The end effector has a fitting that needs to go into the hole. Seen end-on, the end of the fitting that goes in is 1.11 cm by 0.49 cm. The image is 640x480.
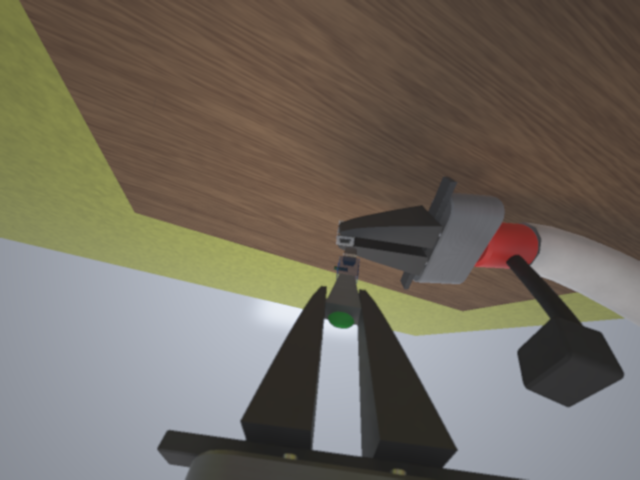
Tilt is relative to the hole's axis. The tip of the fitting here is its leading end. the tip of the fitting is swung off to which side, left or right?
right
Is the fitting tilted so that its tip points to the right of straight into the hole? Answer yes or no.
yes
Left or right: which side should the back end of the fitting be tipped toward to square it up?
Right
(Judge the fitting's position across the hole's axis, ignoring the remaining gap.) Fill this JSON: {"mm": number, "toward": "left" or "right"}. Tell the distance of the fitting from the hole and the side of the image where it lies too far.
{"mm": 6, "toward": "right"}
